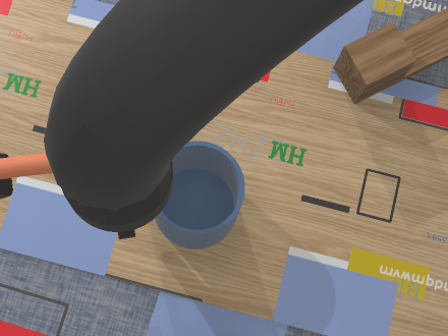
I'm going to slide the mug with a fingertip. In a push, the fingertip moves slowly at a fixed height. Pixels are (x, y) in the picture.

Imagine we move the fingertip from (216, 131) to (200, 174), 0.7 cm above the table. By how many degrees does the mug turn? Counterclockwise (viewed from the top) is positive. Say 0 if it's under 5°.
0
